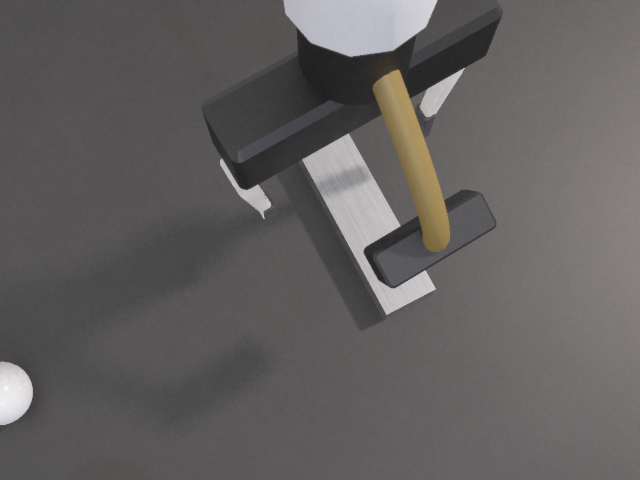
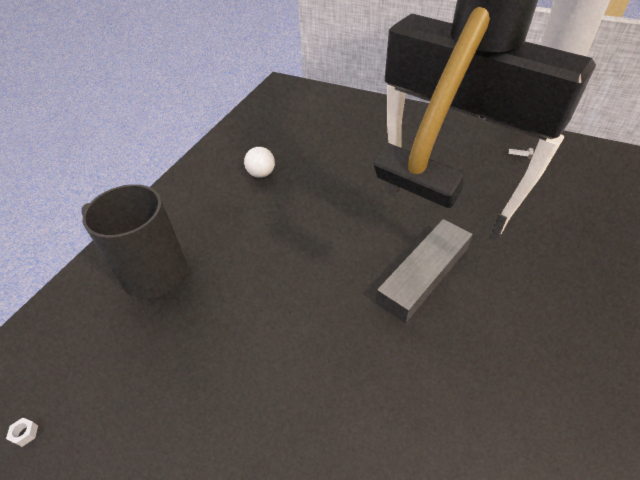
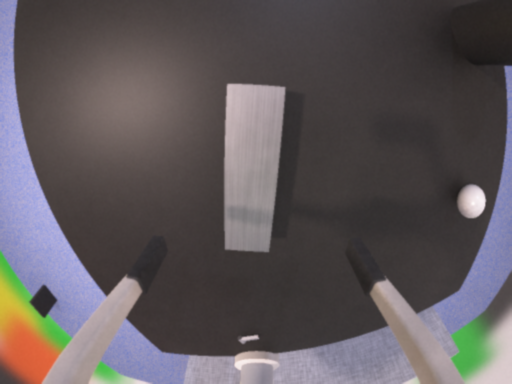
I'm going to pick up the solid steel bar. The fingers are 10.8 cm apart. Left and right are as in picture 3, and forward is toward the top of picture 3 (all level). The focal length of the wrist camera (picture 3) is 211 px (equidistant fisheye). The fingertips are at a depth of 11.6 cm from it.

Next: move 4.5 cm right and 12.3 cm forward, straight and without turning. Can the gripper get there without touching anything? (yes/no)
yes
